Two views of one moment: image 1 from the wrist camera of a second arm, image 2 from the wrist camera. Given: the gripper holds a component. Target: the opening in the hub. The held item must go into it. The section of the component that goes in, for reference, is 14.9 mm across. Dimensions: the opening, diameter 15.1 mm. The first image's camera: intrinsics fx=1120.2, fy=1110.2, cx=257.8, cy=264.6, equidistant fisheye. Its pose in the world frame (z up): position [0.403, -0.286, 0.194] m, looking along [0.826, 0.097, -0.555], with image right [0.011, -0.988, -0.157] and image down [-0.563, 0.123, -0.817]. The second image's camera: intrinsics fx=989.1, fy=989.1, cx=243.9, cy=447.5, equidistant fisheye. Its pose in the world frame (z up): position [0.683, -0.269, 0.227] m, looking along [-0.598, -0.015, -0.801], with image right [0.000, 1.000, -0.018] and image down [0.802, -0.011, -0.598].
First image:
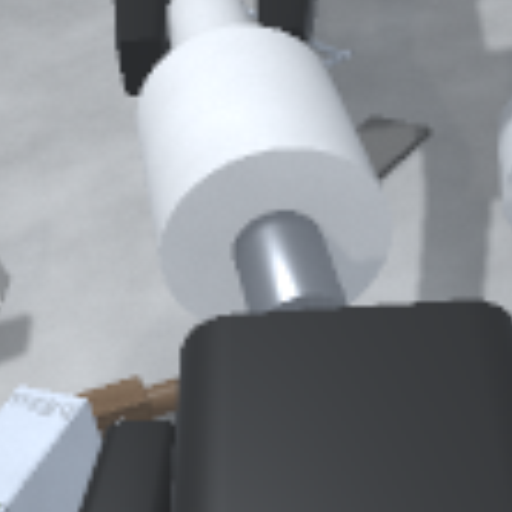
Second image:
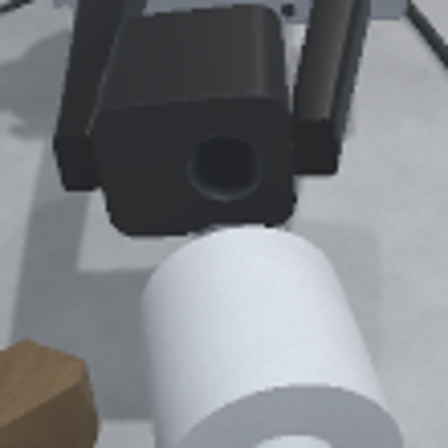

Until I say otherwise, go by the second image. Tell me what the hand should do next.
Tilt the component's tail end 10 deg left and 2 deg to the far side, pivoting on its leading end. Move the component 6.5 mm to the near side. Then guide it straight in.
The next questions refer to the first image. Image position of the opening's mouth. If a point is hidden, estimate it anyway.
(303, 408)
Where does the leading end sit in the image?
(304, 331)
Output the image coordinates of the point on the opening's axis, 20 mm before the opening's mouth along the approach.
(298, 307)
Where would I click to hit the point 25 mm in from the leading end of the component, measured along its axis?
(272, 229)
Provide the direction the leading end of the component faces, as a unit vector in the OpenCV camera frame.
[0.18, 0.63, -0.76]
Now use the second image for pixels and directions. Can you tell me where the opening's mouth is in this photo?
(225, 168)
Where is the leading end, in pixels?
(224, 252)
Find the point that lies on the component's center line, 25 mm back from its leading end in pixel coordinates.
(245, 329)
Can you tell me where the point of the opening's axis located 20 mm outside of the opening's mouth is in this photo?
(223, 221)
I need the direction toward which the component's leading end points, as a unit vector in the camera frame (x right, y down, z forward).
[-0.17, -0.71, 0.68]
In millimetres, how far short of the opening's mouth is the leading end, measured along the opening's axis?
21.8 mm
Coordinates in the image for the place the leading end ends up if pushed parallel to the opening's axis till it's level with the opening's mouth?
(225, 193)
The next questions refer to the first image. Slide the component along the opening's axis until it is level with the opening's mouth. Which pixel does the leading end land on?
(309, 440)
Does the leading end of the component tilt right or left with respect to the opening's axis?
right
